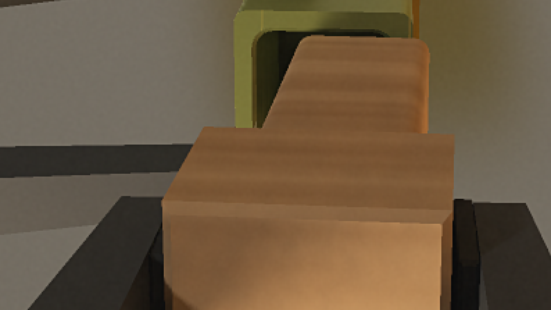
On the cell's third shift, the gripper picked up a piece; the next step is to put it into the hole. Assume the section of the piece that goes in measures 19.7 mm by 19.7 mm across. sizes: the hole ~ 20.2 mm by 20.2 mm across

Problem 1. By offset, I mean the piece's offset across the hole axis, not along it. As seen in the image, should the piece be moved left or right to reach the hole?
Left
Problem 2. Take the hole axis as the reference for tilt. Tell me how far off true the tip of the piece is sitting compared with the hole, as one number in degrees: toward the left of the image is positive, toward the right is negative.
-2°
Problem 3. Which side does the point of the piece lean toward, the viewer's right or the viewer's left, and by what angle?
The viewer's right, 2°
